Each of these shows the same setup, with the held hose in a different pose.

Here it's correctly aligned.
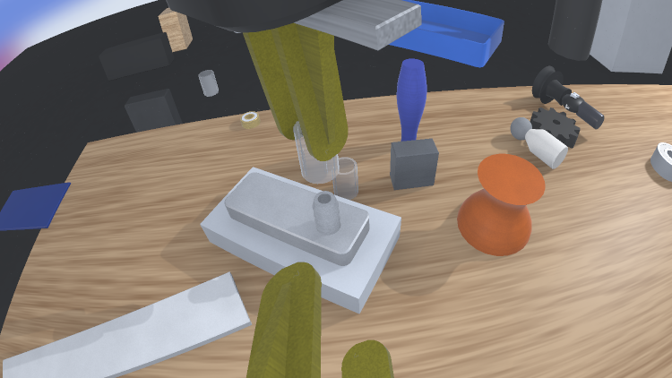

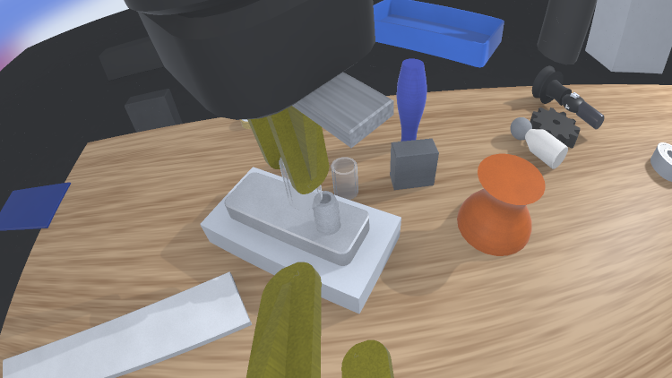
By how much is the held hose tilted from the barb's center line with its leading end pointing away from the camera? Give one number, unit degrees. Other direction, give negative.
0
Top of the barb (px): x=324, y=198
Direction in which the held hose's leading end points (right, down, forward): [0.08, 0.72, 0.69]
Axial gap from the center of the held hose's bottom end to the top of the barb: 0.2 mm

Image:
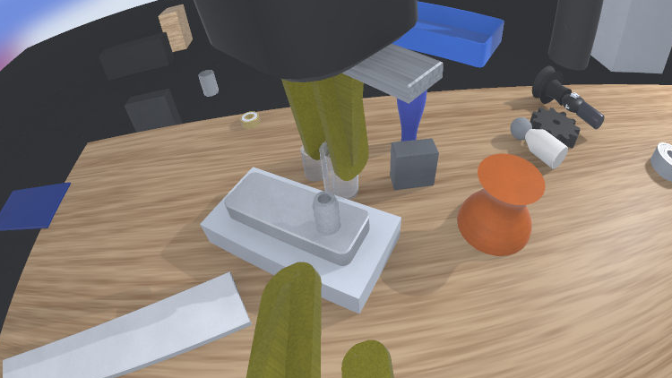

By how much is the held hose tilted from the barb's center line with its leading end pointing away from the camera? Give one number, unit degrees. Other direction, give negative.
0
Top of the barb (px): x=324, y=198
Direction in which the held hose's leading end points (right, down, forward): [0.08, 0.72, 0.69]
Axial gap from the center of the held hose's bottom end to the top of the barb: 0.1 mm

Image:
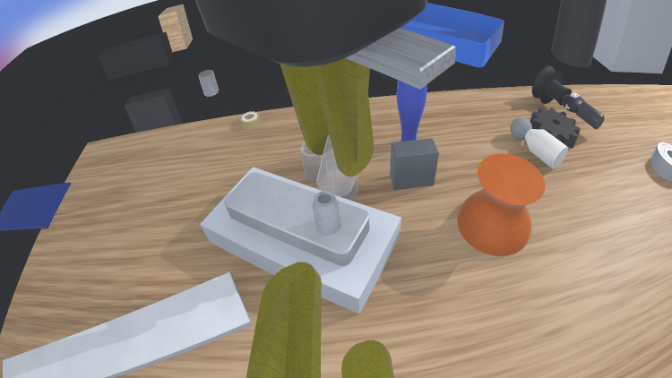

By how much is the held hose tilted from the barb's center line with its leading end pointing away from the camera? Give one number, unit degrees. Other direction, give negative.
-4
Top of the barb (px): x=324, y=198
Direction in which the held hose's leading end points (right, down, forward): [-0.22, 0.76, 0.61]
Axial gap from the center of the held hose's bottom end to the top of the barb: 7.8 mm

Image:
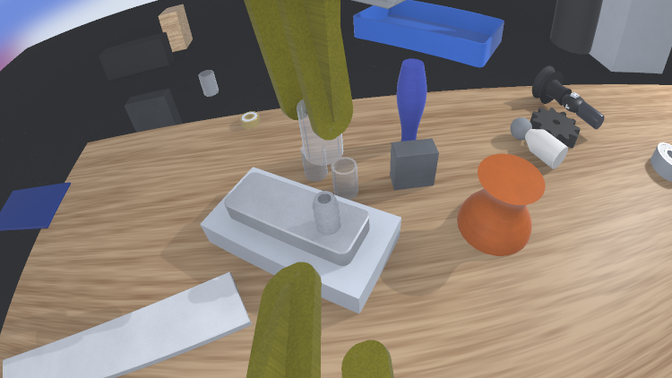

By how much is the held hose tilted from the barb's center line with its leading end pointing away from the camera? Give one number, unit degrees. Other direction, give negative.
0
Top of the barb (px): x=324, y=198
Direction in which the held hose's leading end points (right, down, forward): [0.08, 0.72, 0.69]
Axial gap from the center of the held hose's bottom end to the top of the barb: 28.1 mm

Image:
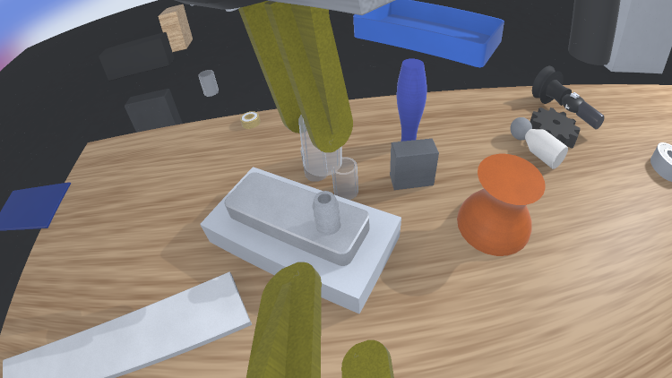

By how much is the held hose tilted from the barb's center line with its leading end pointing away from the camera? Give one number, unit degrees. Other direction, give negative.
4
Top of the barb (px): x=324, y=198
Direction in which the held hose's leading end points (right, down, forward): [0.02, 0.67, 0.74]
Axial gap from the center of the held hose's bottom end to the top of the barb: 23.0 mm

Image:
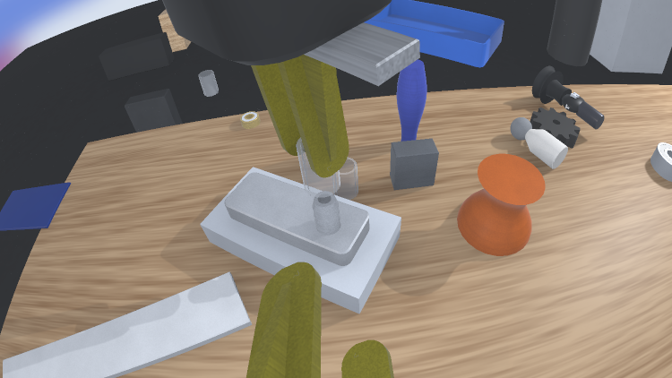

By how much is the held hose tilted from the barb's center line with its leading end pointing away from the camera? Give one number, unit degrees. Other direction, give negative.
0
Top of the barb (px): x=324, y=198
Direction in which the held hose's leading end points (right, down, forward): [0.08, 0.72, 0.69]
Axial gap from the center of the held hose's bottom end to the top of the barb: 10.1 mm
